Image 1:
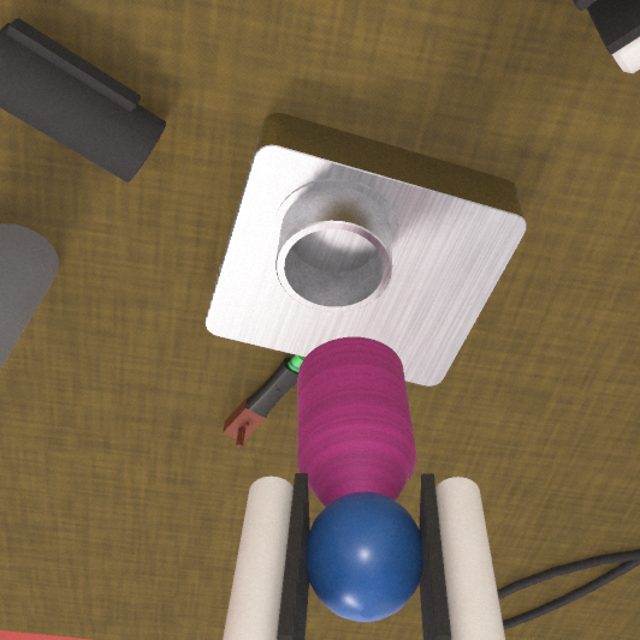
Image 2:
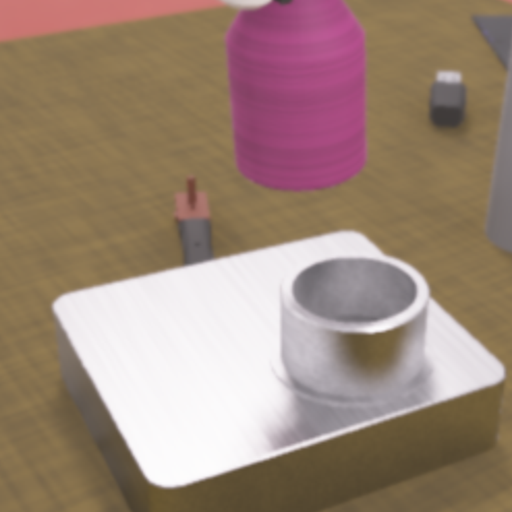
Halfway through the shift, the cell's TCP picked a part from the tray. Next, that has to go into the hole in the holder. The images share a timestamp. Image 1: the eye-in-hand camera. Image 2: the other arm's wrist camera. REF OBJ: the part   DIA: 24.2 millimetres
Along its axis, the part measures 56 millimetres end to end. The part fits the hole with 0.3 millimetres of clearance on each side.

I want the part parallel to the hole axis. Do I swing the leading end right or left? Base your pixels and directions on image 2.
left

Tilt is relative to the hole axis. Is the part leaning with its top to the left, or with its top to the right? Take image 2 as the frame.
Top to the left

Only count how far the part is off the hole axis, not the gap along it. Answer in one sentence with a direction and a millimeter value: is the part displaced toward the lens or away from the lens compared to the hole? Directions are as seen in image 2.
It is displaced 4 mm away from the lens.

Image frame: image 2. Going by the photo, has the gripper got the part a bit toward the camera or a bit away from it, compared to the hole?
A bit away from the camera, 4 mm.

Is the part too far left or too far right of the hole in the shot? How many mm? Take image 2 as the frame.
Left, 11 mm

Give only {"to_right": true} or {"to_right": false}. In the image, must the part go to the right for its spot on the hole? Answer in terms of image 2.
{"to_right": true}

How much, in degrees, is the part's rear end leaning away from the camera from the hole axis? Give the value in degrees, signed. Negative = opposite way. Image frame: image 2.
-3.1

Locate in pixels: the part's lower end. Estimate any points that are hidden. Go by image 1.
[350, 374]

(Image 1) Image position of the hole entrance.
[333, 269]

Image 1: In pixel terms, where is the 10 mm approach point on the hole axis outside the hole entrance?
[332, 295]

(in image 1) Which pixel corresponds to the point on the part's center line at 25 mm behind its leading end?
[357, 464]

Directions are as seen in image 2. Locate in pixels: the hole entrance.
[354, 288]

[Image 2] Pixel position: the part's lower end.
[301, 160]

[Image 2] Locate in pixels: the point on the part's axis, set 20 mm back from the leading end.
[296, 60]

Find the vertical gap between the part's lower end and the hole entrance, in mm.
25

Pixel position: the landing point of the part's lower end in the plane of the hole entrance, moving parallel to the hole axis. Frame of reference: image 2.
[300, 276]

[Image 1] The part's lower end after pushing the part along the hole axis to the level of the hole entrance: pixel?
[352, 301]

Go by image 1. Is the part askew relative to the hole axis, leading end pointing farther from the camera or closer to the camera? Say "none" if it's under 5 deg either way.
none

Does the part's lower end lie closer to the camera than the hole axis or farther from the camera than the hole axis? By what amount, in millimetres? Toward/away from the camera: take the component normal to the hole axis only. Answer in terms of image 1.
10 mm farther

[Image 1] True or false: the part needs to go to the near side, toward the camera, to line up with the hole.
True

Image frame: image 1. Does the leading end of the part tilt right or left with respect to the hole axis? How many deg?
4.1 deg left

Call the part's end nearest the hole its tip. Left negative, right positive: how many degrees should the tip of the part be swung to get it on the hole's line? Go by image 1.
4.1°
